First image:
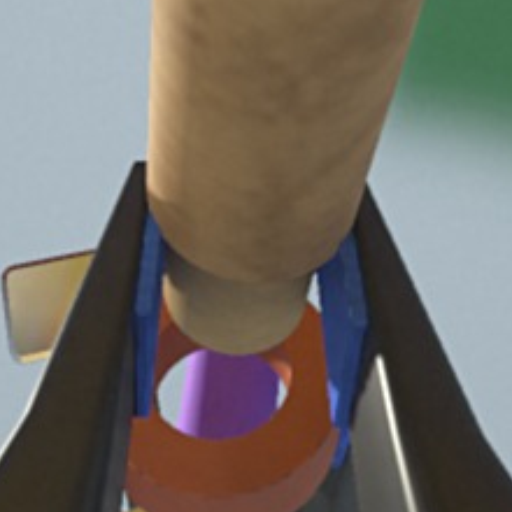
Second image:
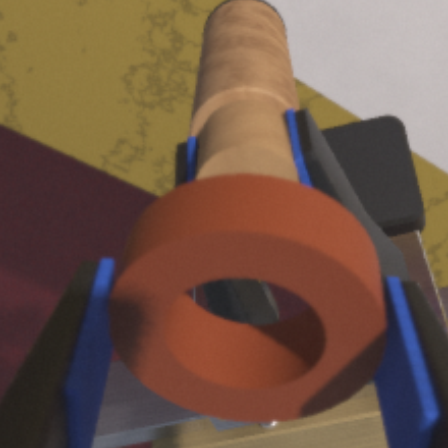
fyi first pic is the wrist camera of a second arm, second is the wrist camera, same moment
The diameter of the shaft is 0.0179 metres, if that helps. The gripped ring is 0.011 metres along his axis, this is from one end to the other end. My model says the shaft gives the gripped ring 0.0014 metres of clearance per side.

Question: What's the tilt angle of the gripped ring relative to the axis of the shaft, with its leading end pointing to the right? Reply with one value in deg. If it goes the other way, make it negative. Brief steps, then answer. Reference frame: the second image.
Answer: Leading end at [250, 273]
10 mm back along its center line: [244, 329]
If it were straight, that would be at [250, 321]
The difference has a component of 6.3 px to the left
At about 7.82 px/mm, that's 6.3 / 7.82 = 0.8 mm
Its rear end leans asin(0.8 / 10) = 5° that way, so its leading end points to the right
Final answer: 5
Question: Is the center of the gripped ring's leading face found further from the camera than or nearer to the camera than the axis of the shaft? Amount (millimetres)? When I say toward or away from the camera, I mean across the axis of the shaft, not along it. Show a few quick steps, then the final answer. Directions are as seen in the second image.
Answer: Leading end at [250, 273], shaft at [246, 192]
Gap along the axis ≈ 23.5 mm
Pushed straight on, it lands at [248, 189]
Its miss has a component of 2.8 px nearer to the camera
Scale that way ≈ 5.13 px/mm
Offset = 2.8 / 5.13 = 0.5 mm
Final answer: 0.5 mm nearer
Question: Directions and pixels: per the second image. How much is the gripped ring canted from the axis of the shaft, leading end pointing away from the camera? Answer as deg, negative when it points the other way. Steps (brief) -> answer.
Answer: Leading end at [250, 273]
10 mm back along its center line: [244, 329]
If it were straight, that would be at [250, 321]
The difference has a component of 8.8 px further from the camera
At about 6.18 px/mm, that's 8.8 / 6.18 = 1.4 mm
Its rear end leans asin(1.4 / 10) = 8° that way, so its leading end points nearer to the camera
Final answer: -8
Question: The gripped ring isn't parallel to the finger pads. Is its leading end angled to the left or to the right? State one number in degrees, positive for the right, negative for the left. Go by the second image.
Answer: 4
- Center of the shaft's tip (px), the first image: [235, 284]
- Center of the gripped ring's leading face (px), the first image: [218, 367]
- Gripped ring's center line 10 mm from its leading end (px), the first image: [221, 405]
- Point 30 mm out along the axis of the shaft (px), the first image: [217, 390]
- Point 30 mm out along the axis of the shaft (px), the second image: [248, 306]
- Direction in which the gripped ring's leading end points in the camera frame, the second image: [0.11, -0.55, 0.83]
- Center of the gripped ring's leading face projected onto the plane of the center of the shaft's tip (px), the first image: [232, 280]
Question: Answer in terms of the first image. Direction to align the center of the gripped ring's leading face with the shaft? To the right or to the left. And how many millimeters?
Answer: 0.5 mm right
